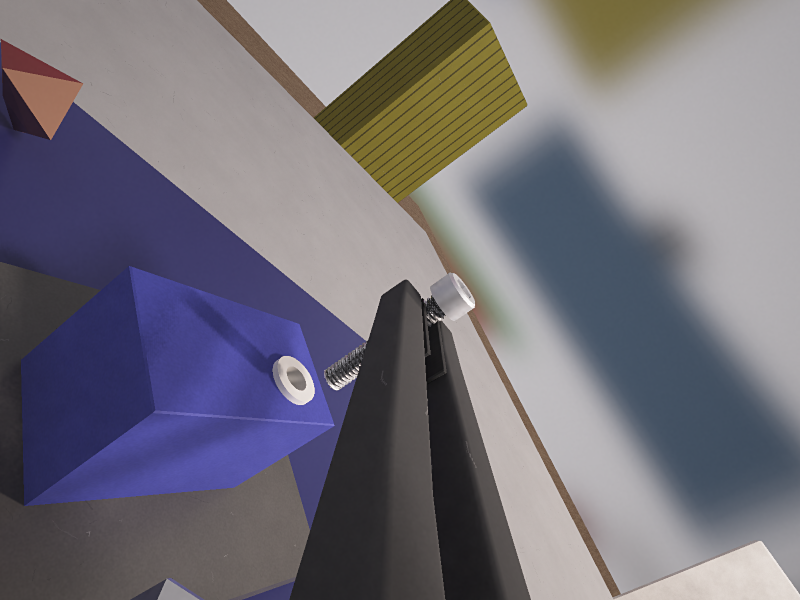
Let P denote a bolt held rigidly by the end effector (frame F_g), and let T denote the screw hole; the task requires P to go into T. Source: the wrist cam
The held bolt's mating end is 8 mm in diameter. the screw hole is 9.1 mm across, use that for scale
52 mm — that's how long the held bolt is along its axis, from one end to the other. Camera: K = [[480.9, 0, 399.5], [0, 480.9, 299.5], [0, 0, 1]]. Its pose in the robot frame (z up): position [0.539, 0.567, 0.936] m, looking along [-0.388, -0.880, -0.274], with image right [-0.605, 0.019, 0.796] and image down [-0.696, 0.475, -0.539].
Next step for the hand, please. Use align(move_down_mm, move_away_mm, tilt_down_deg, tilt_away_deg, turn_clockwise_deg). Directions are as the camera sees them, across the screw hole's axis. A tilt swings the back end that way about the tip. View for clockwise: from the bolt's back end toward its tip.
align(-6.7, 1.2, 1, 1, 0)
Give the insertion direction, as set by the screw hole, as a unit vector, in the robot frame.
[0.00, 0.00, -1.00]
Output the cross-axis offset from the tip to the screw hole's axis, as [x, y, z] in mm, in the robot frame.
[5.5, -4.0, 0.0]
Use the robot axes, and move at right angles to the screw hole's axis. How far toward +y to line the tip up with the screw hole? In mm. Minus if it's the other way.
-4.0
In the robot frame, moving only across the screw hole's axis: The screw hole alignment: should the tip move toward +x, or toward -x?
+x
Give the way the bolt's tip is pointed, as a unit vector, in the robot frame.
[-0.03, -0.01, -1.00]
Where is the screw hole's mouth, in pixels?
(296, 378)
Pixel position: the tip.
(331, 380)
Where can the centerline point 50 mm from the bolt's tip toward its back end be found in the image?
(458, 292)
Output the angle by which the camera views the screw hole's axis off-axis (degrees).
59°
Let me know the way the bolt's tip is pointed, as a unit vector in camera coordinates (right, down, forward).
[-0.78, 0.56, 0.29]
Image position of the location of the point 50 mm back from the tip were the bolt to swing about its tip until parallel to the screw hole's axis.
(461, 295)
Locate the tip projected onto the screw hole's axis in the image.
(321, 361)
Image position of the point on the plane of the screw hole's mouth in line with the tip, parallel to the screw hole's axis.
(306, 396)
